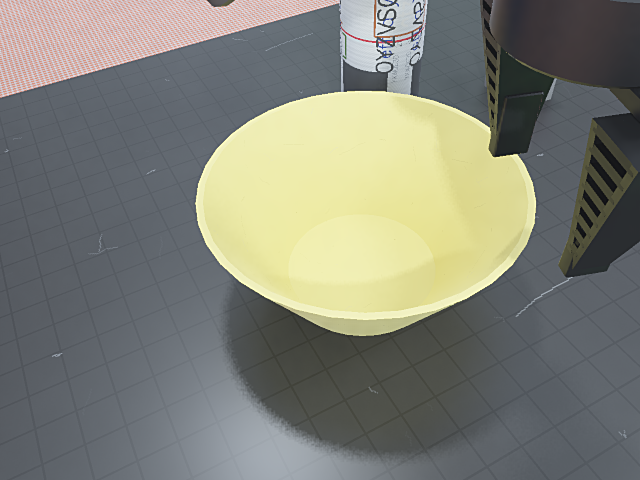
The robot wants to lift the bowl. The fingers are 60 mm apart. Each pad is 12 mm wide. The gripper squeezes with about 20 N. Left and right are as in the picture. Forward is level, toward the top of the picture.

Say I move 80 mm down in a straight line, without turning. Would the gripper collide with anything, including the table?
Yes
